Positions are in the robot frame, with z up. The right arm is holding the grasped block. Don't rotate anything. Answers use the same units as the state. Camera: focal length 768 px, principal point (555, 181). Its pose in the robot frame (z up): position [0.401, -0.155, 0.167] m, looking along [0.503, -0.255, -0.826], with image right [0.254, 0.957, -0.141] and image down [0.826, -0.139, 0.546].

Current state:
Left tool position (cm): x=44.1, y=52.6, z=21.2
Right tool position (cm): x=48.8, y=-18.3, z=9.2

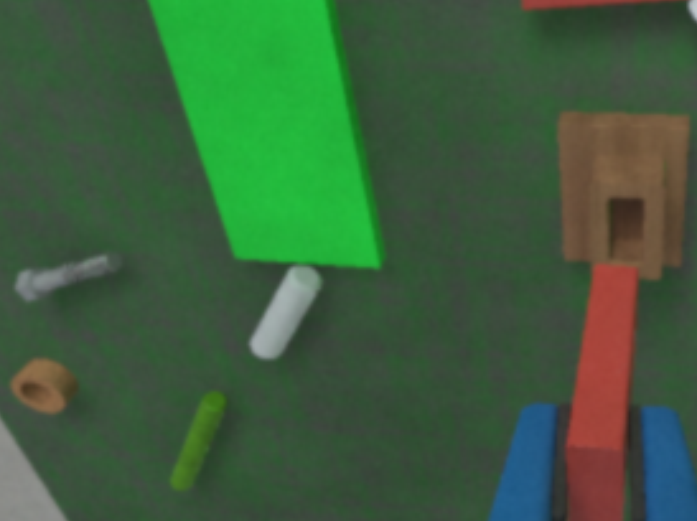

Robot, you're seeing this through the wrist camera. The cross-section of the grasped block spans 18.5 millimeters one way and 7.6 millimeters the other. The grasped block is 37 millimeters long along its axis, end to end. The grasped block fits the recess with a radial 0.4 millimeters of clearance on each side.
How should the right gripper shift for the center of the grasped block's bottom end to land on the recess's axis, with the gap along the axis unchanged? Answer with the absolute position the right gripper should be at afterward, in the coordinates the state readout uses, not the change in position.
x=50.7, y=-18.8, z=9.2
